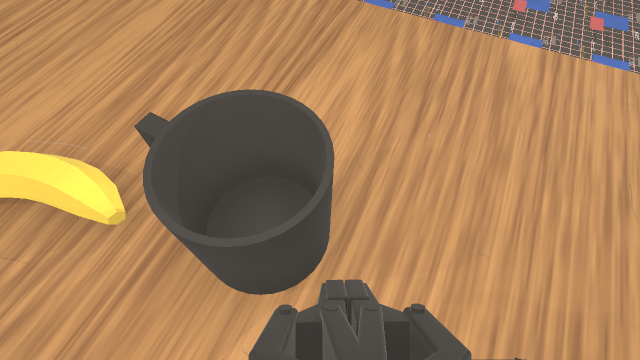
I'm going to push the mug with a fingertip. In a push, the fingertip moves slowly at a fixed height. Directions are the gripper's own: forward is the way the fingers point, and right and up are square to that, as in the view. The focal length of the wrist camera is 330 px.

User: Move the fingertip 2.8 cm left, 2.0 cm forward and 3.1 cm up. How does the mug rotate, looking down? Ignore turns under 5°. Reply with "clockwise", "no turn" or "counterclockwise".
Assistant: no turn
